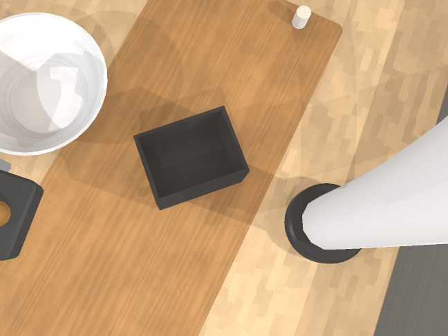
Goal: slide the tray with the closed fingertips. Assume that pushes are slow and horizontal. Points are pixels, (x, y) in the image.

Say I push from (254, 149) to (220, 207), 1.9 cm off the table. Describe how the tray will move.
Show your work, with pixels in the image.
In the image, it goes mostly down.
The center of mass is at (190, 161).
The push's line passes right of the center of mass.
Pushing down, right of the center of mass, turns it clockwise.
Answer: It slides, and turns clockwise by about 35° (seen from above).
